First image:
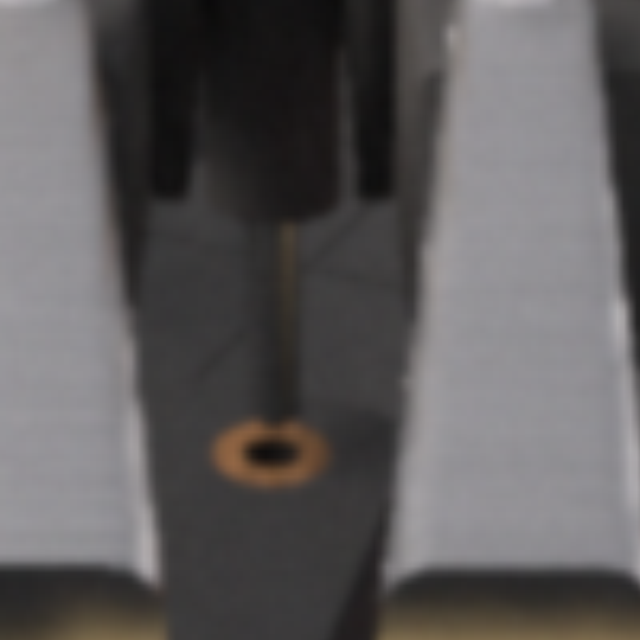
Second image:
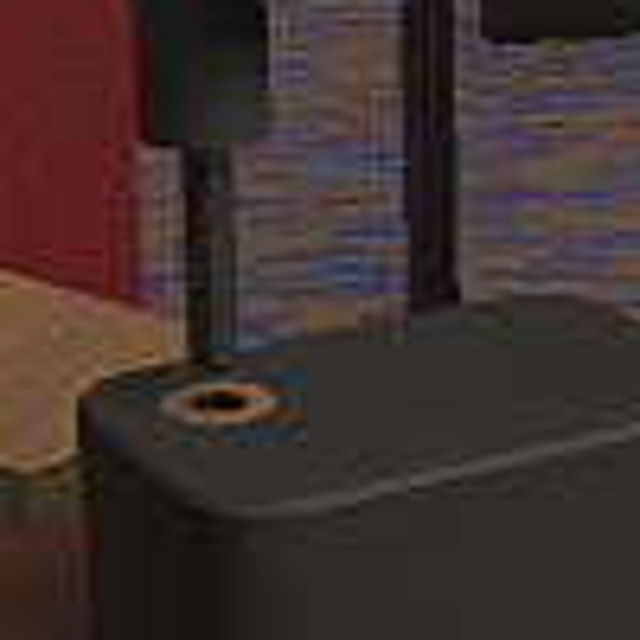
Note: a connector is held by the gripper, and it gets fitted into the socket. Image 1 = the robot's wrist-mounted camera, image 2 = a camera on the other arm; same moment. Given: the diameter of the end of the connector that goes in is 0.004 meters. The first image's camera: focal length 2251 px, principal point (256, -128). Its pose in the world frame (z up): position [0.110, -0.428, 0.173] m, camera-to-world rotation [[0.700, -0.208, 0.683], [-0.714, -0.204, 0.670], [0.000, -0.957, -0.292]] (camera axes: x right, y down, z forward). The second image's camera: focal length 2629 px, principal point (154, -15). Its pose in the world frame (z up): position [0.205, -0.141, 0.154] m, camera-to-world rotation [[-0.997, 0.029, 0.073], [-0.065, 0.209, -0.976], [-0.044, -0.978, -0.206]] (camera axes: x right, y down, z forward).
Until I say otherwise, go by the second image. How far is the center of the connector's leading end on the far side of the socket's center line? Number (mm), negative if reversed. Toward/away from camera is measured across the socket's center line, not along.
0.0
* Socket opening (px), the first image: (271, 453)
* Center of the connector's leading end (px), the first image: (272, 418)
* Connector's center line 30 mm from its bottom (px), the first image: (273, 38)
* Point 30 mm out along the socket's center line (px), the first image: (272, 76)
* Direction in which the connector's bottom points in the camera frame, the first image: [0.00, 0.96, 0.29]
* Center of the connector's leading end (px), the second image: (214, 367)
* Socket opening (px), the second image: (217, 402)
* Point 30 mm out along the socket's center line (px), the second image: (201, 9)
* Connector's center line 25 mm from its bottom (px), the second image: (199, 39)
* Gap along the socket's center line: 2.8 mm
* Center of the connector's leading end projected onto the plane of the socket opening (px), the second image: (215, 402)
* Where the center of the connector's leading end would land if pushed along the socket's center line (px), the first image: (272, 452)
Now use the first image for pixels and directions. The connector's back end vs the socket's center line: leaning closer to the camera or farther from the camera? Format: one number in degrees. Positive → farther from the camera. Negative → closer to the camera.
0.2
